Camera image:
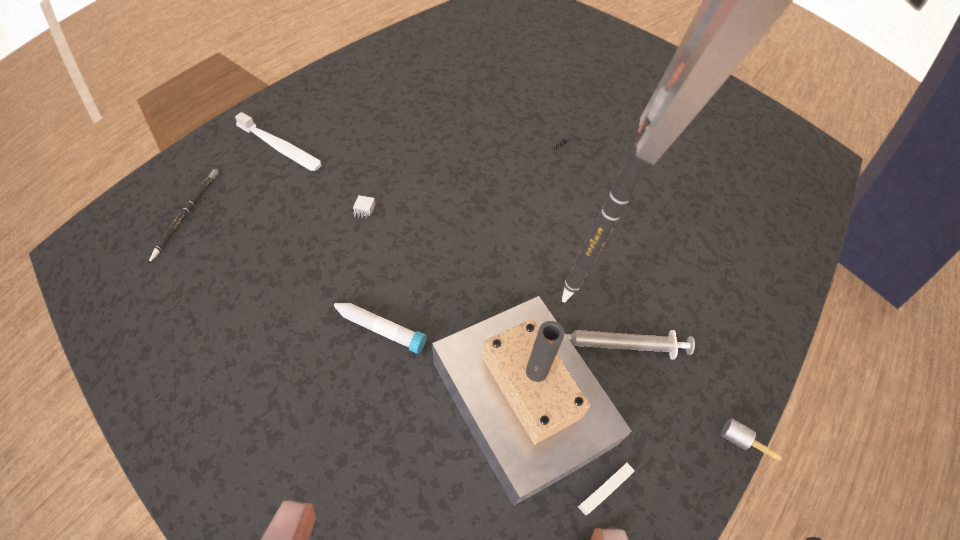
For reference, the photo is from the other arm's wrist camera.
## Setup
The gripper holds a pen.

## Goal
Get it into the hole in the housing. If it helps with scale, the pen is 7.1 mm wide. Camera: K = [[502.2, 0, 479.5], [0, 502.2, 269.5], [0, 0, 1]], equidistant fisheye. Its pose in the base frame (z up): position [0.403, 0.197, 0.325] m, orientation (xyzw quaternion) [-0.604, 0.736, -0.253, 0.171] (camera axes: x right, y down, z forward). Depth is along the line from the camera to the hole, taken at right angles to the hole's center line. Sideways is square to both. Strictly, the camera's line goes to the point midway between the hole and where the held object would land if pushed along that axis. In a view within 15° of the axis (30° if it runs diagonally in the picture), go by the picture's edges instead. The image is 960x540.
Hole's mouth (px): (551, 332)
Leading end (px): (561, 304)
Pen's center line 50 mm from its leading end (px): (597, 239)
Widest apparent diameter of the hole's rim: 17 px
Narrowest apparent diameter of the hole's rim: 14 px
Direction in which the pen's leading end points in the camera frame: [-0.15, 0.56, 0.81]
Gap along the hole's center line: 24.0 mm
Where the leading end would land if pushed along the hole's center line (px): (552, 329)
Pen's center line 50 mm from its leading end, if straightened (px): (585, 236)
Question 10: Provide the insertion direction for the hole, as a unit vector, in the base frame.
[0.00, 0.00, -1.00]
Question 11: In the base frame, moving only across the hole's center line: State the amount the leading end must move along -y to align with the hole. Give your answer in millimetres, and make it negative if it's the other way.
-0.8
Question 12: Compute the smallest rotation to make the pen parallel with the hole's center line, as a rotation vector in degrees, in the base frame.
[-5, 2, 0]
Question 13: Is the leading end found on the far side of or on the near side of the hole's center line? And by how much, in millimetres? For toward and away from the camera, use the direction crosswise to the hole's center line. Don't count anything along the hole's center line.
Far side, 1.6 mm
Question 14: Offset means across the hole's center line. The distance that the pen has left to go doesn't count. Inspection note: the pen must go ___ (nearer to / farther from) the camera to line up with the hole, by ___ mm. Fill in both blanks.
Nearer to, 1.6 mm
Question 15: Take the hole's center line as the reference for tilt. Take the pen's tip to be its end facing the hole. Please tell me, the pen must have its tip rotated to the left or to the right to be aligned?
To the right.
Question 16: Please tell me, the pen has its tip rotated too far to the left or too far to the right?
Too far to the left.
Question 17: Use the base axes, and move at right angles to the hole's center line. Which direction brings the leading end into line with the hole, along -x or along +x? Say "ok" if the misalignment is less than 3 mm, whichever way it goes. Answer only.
ok
